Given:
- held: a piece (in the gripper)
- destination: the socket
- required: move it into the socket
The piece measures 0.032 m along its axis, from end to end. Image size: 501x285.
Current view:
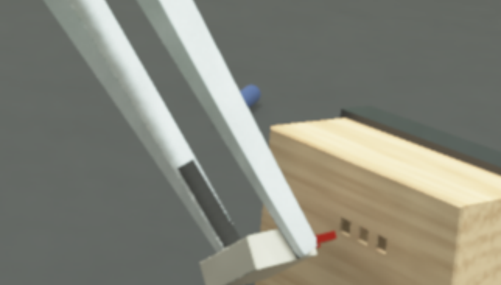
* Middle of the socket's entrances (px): (362, 235)
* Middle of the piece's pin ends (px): (317, 243)
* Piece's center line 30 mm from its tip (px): (234, 264)
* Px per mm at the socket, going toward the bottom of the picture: 3.5
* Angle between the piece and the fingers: 72°
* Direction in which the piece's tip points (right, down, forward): [0.71, 0.00, 0.71]
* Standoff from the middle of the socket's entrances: 9.6 mm
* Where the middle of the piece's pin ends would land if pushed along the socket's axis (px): (342, 238)
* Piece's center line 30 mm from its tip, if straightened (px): (232, 260)

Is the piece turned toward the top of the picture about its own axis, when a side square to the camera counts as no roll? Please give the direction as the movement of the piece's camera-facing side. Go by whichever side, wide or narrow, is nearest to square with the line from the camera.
Yes

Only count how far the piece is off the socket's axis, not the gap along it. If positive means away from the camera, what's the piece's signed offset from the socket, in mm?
+9.4 mm

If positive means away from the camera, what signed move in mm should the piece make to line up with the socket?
-9.4 mm

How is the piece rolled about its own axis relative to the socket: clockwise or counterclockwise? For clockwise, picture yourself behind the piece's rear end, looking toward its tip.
Counterclockwise

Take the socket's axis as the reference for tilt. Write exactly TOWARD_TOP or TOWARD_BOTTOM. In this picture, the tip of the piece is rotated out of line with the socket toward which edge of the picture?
TOWARD_TOP
